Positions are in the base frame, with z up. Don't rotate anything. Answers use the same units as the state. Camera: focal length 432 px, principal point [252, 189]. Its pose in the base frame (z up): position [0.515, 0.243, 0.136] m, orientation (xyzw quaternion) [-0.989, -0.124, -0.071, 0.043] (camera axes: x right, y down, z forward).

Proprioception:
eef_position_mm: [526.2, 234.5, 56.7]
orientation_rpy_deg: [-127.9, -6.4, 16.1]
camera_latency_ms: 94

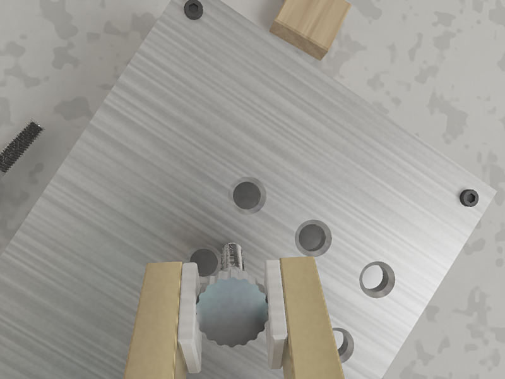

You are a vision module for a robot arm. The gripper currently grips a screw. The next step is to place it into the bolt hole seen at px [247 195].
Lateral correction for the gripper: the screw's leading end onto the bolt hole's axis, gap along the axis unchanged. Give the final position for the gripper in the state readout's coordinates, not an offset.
[526.3, 248.0, 58.0]

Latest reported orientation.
[-127.9, -6.4, 16.1]

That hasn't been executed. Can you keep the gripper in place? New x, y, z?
[526.2, 234.5, 56.7]
